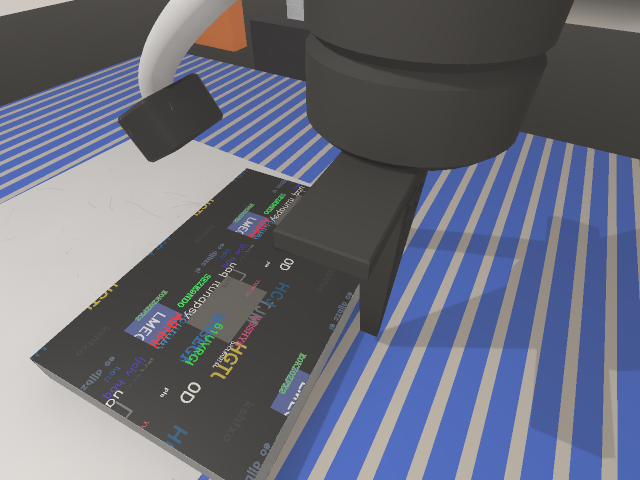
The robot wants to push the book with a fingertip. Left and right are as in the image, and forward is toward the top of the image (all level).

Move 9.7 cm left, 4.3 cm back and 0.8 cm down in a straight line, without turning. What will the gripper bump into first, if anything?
The book
